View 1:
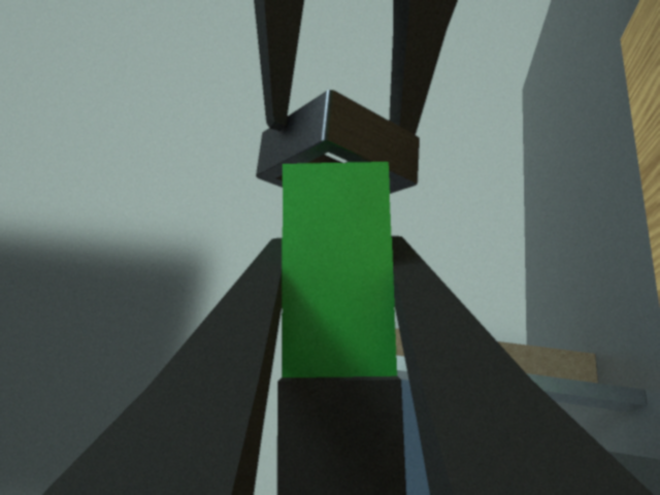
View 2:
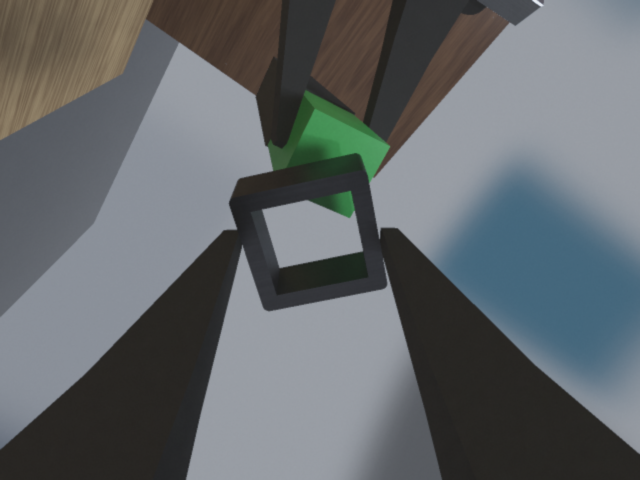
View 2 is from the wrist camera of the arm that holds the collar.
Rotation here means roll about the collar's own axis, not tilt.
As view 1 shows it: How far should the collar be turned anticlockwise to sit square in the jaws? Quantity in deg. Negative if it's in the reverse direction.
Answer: 12
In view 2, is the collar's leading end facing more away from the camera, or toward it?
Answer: Away
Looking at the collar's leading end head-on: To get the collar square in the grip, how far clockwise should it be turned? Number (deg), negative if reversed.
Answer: -12
